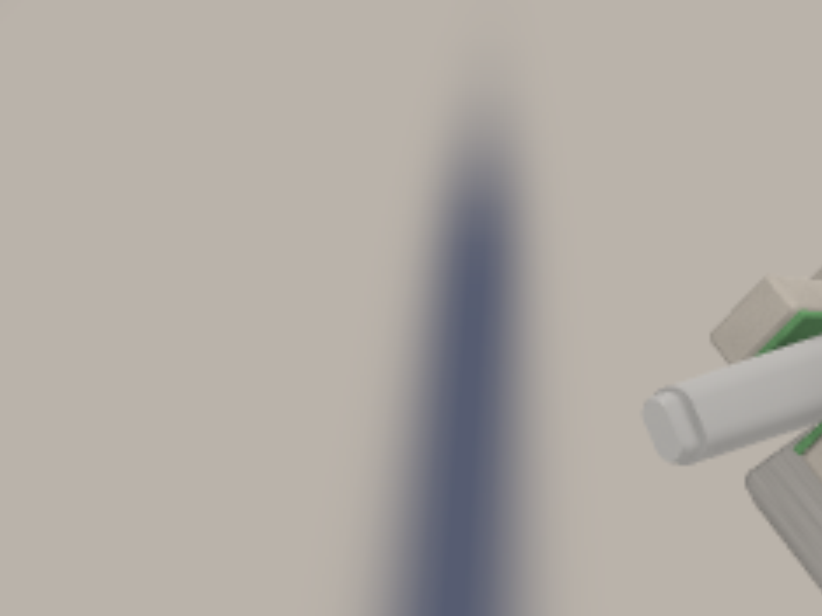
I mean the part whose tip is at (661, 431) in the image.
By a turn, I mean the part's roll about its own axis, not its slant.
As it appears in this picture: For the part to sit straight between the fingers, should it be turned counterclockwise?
Yes
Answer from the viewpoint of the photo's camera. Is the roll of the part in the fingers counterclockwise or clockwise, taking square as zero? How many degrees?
Clockwise, 19°
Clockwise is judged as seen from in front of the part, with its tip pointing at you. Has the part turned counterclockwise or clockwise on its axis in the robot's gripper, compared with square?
Clockwise
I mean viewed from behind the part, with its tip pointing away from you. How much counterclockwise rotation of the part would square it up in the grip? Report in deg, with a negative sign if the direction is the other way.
-19
